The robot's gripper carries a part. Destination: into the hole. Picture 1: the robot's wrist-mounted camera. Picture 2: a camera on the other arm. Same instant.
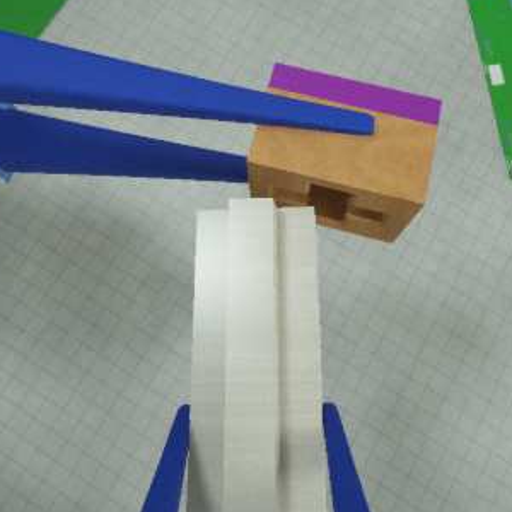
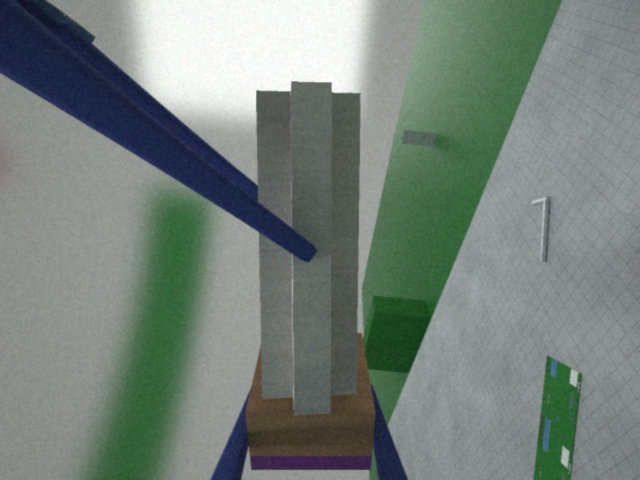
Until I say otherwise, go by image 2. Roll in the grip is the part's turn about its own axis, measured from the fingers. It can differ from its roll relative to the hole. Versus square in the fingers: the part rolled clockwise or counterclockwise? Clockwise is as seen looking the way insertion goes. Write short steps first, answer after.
Across its tip, its midline runs from [263, 389] to [353, 385]
Square in the fingers, that would run from [263, 387] to [354, 387]
So it's rolled about 6° counterclockwise
Answer: Counterclockwise
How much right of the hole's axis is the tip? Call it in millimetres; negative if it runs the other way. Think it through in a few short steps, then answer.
Tip at [308, 387], hole at [311, 367]
Gap along the axis ≈ 6.2 mm
Pushed straight in, it lands at [309, 402]
Its miss has a component of 3.1 px left
Scale that way ≈ 2.95 px/mm
Offset = 3.1 / 2.95 = 1.1 mm
Answer: -1.1
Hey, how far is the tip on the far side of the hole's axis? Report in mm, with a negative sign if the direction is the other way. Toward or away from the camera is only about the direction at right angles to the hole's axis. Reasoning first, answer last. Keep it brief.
Image 2: tip at [308, 387], hole at [311, 367]
Image 1: tip at [257, 214], hole at [327, 206]
Let g be the gap along the axis, d the offset away from image 2's camera, and s the offset to the right in image 2
s ≈ -1.0 mm
In image 2 it looks -6.0 mm out along the axis: 0.75 g + 0.66 d = -6.0
In image 1 it looks -16.2 mm across the axis (right is positive): 1.0 d + 0.01 s = -16.2
Solving: g = 6.2 mm, d = -16.2 mm
Answer: -16.2
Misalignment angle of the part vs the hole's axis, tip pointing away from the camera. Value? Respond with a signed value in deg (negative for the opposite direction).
-15
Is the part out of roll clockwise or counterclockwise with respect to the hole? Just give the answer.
Counterclockwise
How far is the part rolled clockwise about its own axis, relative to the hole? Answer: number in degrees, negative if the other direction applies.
-6
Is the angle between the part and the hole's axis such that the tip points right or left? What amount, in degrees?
Left, 1°
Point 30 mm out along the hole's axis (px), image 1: [299, 328]
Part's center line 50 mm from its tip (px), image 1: [257, 439]
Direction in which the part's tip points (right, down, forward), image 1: [-0.01, -0.92, 0.39]
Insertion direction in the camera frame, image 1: [0.25, -0.89, 0.38]
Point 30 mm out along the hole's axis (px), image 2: [310, 294]
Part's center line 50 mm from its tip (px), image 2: [308, 228]
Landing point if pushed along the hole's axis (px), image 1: [264, 190]
